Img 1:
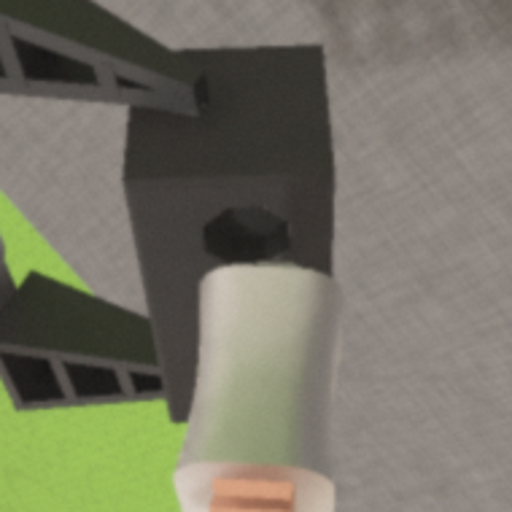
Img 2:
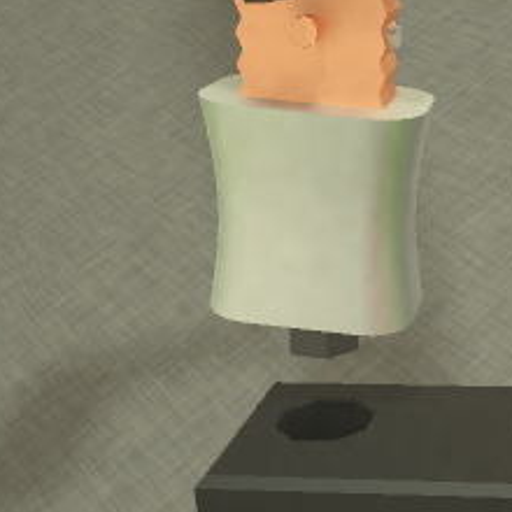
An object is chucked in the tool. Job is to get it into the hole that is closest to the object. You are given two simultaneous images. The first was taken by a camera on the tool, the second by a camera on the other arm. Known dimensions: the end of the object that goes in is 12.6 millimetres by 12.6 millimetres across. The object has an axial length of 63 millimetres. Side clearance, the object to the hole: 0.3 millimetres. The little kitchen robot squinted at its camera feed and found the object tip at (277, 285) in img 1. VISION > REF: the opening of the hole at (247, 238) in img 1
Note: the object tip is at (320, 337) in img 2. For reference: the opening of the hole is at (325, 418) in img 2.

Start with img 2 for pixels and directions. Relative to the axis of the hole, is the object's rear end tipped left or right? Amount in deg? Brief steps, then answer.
Leading end at (320, 337)
30 mm back along its center line: (320, 130)
If it were straight, that would be at (302, 124)
The difference has a component of 16.8 px right
At about 7.82 px/mm, that's 16.8 / 7.82 = 2.1 mm
Its rear end leans asin(2.1 / 30) = 4° that way, so its leading end points left
=> 4° right
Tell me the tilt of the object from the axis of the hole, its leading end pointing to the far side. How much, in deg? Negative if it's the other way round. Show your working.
If it were straight, the object would be seen about 70° from end-on
It's seen about 62° from end-on
Its rear end leans 70 - 62 = 8° to the near side, so its leading end points to the far side
=> 8
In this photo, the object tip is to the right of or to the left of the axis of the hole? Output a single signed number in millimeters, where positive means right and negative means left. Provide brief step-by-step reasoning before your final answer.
Leading end at (320, 337), hole at (325, 418)
Gap along the axis ≈ 10.7 mm
Pushed straight in, it lands at (325, 405)
Its miss has a component of 1.4 px right
Scale that way ≈ 7.04 px/mm
Offset = 1.4 / 7.04 = 0.2 mm
=> 0.2
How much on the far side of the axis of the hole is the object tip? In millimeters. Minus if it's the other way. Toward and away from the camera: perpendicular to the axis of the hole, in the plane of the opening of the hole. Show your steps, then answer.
Img 2: leading end at (320, 337), hole at (325, 418)
Img 1: leading end at (277, 285), hole at (247, 238)
Let g be the gap along the axis, d the offset away from img 2's camera, and s the offset to the right in img 2
s ≈ 0.2 mm
In img 2 it looks 11.6 mm out along the axis: 0.9 g + 0.43 d = 11.6
In img 1 it looks 4.3 mm across the axis (right is positive): 0.95 d + 0.31 s = 4.3
Solving: g = 10.8 mm, d = 4.5 mm
=> 4.5
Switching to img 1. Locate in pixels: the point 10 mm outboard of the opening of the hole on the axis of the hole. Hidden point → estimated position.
(248, 287)
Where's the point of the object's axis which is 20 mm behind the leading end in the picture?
(265, 406)
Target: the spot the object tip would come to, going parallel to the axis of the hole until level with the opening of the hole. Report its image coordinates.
(274, 232)
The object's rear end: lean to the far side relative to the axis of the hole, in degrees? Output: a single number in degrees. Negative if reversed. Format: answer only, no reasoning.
6
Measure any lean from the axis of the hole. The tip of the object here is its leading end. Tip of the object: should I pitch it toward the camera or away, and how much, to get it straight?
Away, 6°
